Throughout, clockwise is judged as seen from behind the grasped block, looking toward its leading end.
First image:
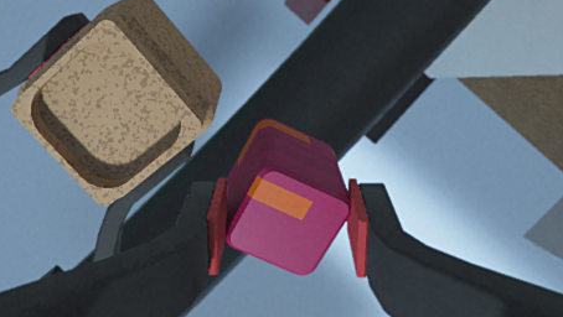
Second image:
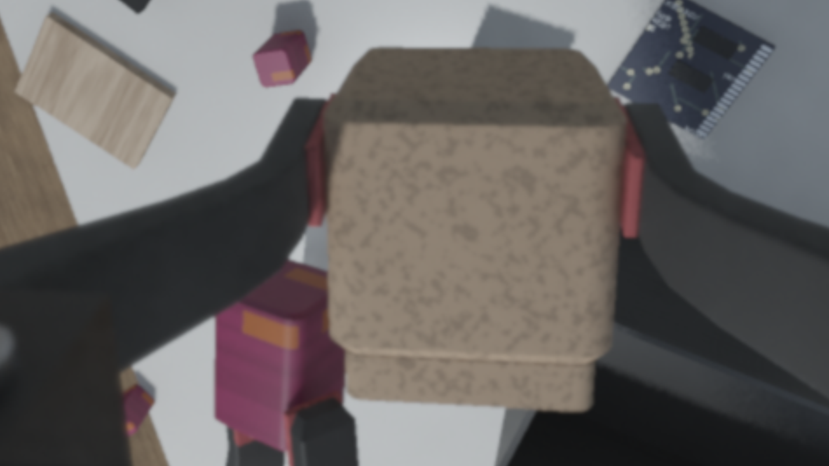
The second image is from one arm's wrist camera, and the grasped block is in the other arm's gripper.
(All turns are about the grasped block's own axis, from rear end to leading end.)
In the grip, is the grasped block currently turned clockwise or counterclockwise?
clockwise
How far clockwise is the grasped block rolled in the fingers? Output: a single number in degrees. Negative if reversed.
+28
